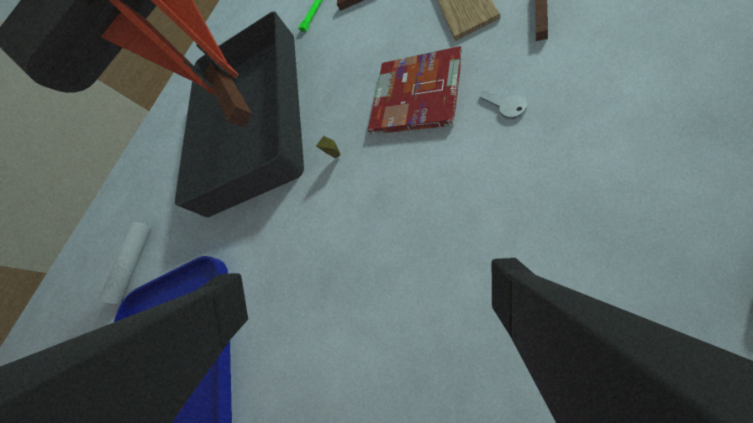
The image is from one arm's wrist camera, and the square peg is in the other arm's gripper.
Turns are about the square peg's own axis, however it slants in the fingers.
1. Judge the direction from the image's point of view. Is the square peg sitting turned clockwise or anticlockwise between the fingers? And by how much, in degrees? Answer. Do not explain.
anticlockwise, 15°
